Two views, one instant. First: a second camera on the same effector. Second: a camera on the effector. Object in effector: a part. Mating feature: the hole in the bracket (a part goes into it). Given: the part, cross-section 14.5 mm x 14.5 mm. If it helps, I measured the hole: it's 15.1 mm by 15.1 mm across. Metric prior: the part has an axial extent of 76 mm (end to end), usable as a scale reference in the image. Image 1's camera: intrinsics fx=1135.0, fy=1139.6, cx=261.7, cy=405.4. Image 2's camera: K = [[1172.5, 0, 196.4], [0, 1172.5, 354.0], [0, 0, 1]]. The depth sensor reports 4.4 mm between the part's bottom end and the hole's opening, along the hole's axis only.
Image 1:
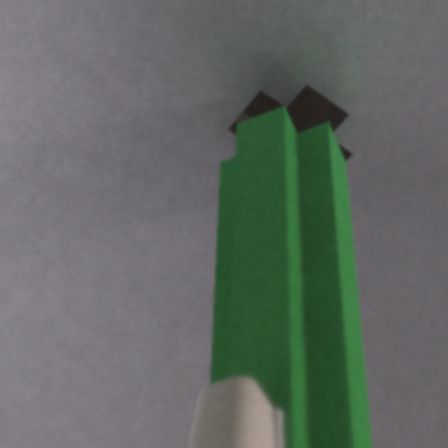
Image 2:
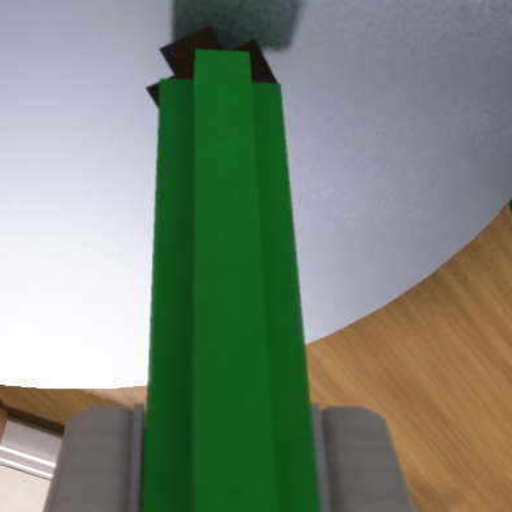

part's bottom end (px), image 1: x=283, y=158
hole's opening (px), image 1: x=291, y=141
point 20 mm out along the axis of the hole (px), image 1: x=294, y=235
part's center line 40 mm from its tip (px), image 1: x=288, y=377
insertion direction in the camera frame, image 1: [0.00, -0.71, 0.71]
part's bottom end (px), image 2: x=218, y=99
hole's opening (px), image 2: x=211, y=85
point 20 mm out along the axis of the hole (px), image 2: x=213, y=181
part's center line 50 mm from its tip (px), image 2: x=225, y=400
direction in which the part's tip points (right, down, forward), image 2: [0.00, -0.71, 0.71]
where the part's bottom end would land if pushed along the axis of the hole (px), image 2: x=218, y=80
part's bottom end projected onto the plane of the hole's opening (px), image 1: x=282, y=139
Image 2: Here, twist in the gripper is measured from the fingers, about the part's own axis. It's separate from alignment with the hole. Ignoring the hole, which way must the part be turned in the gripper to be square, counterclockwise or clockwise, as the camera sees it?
It must be turned counterclockwise in the gripper.
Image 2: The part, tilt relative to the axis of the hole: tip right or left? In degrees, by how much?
0.0°
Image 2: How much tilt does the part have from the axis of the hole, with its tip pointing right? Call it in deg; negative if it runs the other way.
0.0
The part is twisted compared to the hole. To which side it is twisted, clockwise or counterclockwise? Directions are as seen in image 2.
Clockwise
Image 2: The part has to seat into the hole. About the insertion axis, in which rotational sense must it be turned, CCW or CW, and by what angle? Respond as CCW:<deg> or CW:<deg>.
CCW:29.7
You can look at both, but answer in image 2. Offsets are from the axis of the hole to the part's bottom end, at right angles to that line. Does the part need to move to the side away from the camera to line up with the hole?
Yes
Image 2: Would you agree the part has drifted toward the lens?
Yes
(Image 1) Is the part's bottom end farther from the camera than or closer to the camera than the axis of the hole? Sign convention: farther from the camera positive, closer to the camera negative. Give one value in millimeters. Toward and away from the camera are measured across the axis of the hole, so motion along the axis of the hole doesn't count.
-0.4
